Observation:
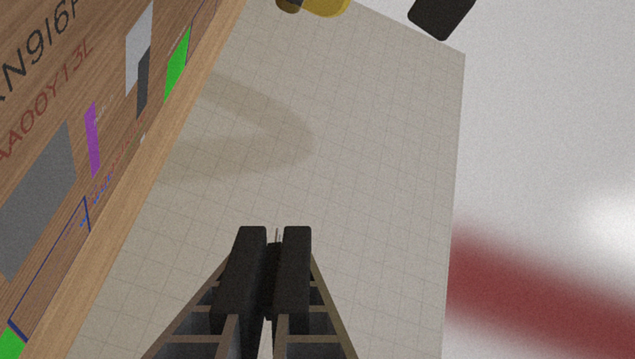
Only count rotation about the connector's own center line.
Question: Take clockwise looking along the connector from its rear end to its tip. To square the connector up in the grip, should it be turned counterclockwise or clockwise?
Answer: Clockwise

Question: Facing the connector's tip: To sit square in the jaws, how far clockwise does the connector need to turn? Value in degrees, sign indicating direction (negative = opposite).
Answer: -9
